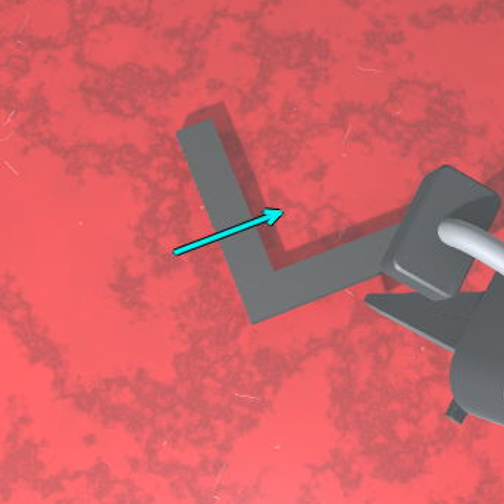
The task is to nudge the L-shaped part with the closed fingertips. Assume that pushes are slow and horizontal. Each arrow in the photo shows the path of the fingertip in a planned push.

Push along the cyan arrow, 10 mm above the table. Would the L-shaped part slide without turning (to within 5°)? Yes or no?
No
